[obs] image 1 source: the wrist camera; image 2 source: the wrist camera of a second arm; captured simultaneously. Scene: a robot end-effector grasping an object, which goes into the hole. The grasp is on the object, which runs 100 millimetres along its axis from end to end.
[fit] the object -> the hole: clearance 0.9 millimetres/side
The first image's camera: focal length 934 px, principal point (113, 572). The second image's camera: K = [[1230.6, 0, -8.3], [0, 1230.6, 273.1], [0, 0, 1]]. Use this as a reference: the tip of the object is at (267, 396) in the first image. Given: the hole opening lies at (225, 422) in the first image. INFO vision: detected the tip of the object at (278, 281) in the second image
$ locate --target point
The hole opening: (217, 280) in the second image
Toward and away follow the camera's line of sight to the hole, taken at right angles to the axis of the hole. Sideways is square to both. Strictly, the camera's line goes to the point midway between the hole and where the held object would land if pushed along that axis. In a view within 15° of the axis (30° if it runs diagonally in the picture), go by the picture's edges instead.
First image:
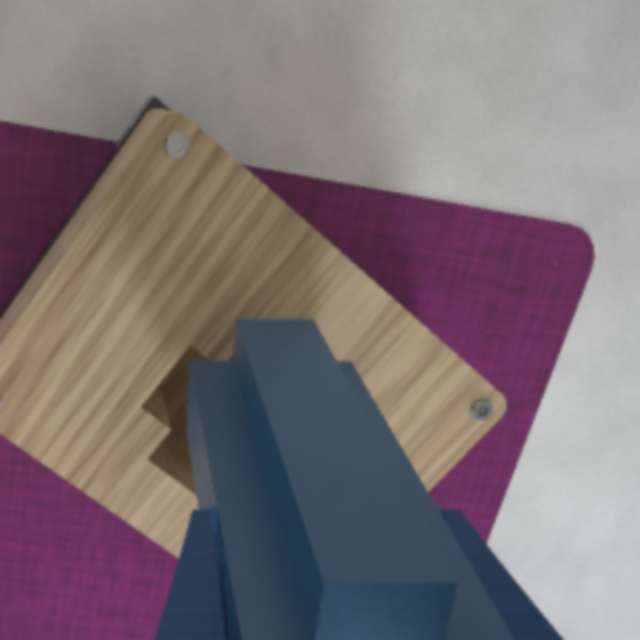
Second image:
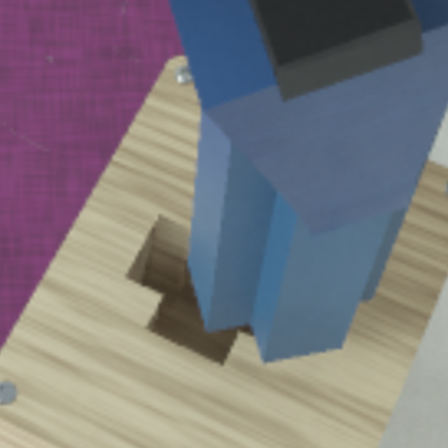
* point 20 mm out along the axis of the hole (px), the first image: (237, 451)
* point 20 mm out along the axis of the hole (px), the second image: (234, 237)
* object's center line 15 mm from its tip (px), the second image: (286, 248)
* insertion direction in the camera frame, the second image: [-0.01, 0.46, 0.89]
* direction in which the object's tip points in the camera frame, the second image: [0.10, 0.46, 0.88]
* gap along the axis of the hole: 10.8 mm
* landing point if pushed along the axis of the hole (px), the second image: (268, 303)
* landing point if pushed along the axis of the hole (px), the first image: (259, 383)
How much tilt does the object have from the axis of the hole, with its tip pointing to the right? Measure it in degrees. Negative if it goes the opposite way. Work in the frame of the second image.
+6
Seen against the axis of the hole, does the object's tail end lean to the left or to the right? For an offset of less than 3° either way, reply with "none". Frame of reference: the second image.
left
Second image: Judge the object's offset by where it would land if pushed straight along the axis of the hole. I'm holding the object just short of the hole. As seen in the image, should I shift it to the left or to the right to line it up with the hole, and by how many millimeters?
To the left, 12.1 mm
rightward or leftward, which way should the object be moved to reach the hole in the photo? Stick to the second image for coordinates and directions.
leftward
